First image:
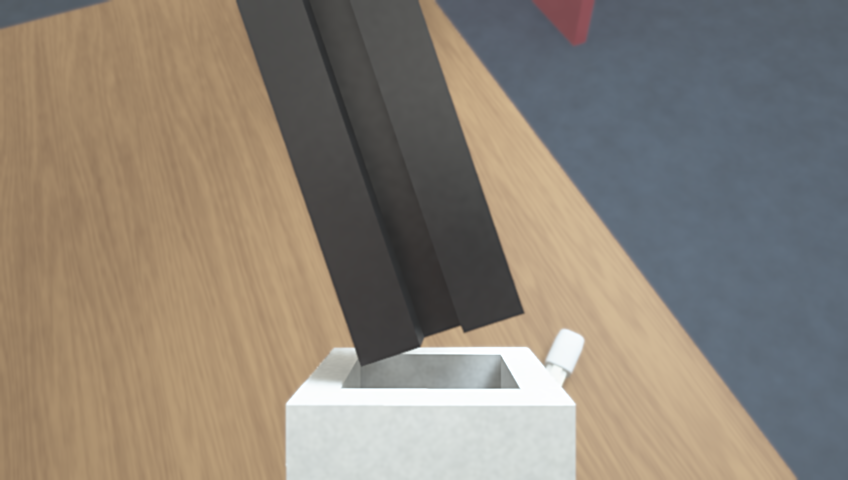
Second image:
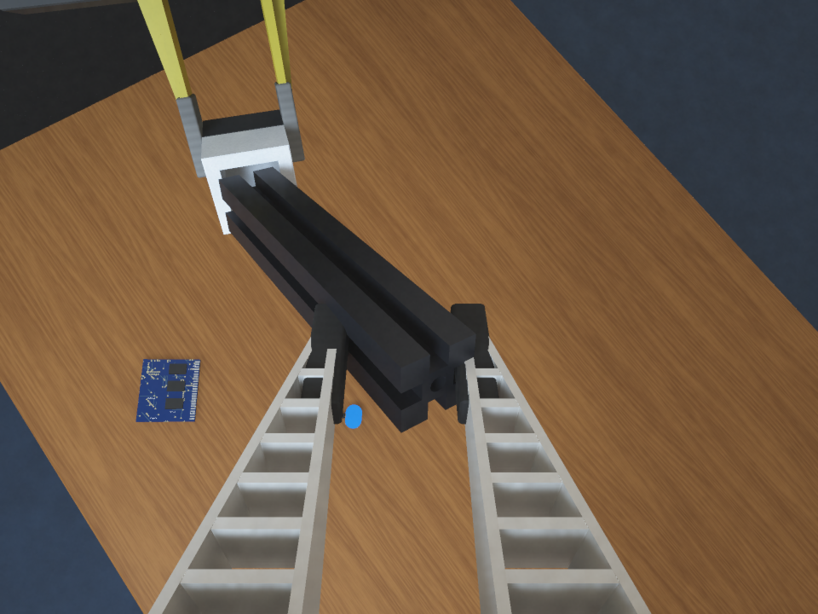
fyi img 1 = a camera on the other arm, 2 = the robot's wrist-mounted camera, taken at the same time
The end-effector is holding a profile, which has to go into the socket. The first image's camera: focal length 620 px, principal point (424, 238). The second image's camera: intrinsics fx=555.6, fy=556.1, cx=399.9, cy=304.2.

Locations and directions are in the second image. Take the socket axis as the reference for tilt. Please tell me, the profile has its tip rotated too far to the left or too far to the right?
Too far to the left.
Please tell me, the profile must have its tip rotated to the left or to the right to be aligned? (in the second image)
To the right.
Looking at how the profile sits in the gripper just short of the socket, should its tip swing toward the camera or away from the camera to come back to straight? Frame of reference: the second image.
Its tip should swing 2.5° toward the camera.
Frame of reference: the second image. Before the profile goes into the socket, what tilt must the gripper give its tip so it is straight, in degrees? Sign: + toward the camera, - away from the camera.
+2.5°
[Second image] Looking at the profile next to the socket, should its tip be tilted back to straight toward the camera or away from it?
Its tip should be tilted back toward the camera.
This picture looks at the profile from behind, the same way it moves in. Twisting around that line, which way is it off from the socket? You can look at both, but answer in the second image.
Clockwise.
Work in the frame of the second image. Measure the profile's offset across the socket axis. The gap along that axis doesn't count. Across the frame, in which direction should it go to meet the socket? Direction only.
right
